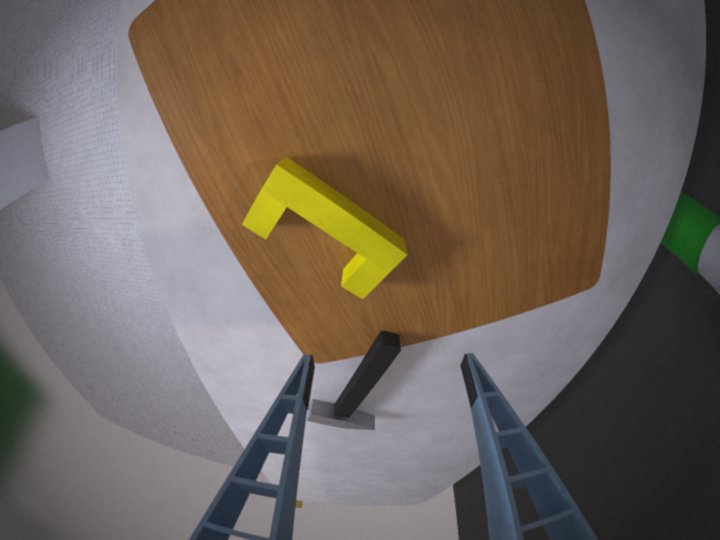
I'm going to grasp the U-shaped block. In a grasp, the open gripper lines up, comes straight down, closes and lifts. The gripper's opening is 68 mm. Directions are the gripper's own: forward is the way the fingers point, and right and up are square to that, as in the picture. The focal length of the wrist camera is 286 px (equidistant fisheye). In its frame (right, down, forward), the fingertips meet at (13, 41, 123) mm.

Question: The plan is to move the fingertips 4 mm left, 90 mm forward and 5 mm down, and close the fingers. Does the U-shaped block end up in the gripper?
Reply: Yes
